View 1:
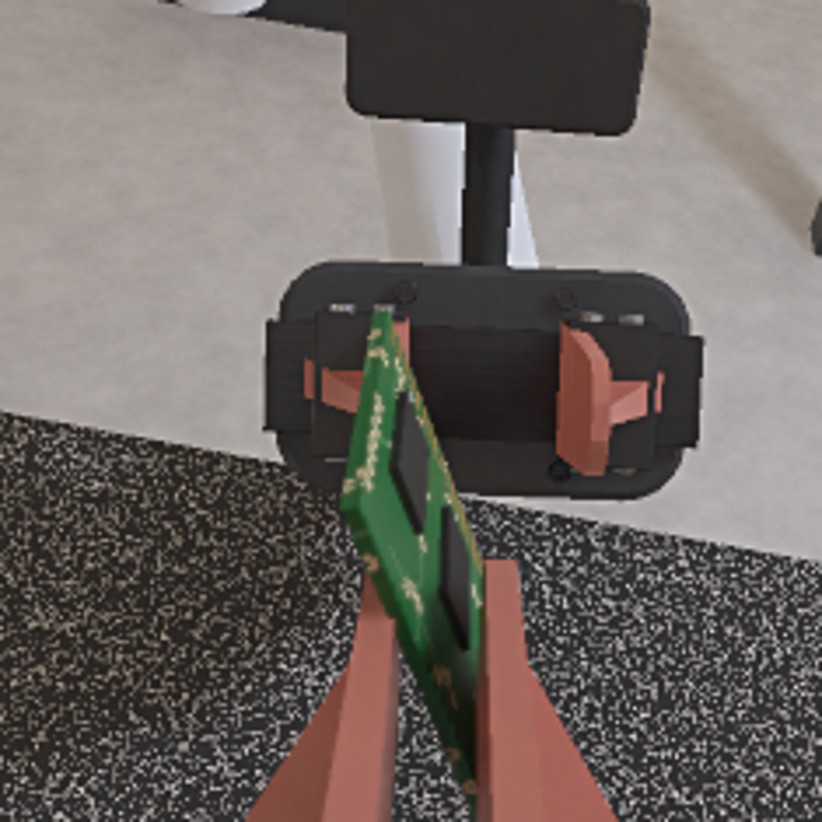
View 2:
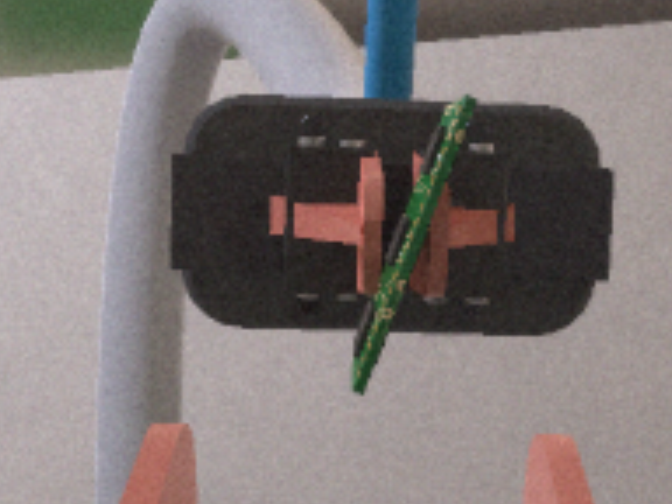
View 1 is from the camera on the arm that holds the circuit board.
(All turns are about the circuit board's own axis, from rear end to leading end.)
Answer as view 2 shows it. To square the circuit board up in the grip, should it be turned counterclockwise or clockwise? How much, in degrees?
counterclockwise, 19°
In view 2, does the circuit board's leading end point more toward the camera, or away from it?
toward
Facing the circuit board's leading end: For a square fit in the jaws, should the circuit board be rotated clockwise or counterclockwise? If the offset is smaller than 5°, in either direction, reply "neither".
counterclockwise
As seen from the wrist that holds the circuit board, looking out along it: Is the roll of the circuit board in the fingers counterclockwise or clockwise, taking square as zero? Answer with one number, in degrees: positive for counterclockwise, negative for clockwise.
19
